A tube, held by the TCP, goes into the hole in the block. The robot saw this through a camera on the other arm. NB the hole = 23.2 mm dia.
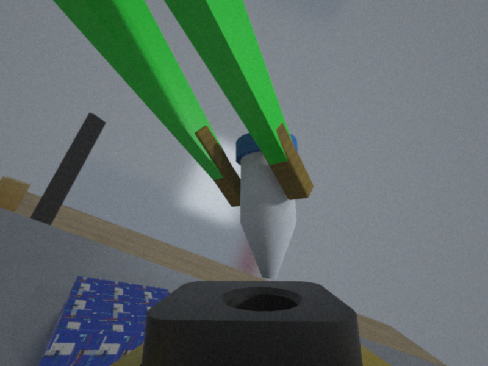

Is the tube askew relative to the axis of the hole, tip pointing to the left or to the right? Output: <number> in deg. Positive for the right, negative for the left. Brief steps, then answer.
Tip at [269, 277]
30 mm back along its center line: [267, 193]
If it were straight, that would be at [267, 193]
The difference has a component of 0.0 px to the left
At about 2.58 px/mm, that's 0.0 / 2.58 = 0.0 mm
Its tail end leans asin(0.0 / 30) = 0° that way
Answer: 0

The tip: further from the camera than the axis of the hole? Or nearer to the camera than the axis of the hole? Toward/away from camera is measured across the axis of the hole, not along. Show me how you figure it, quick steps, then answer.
Tip at [269, 277], hole at [261, 296]
Gap along the axis ≈ 5.5 mm
Pushed straight in, it lands at [269, 294]
Its miss has a component of 2.7 px further from the camera
Scale that way ≈ 0.83 px/mm
Offset = 2.7 / 0.83 = 3.3 mm
Answer: Further

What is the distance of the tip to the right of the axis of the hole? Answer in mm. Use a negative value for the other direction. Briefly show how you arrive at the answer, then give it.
Tip at [269, 277], hole at [261, 296]
Gap along the axis ≈ 5.5 mm
Pushed straight in, it lands at [269, 294]
Its miss has a component of 8.4 px to the right
Scale that way ≈ 2.96 px/mm
Offset = 8.4 / 2.96 = 2.8 mm
Answer: 2.8
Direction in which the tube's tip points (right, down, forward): [0.00, 0.97, -0.26]
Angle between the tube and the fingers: 46°
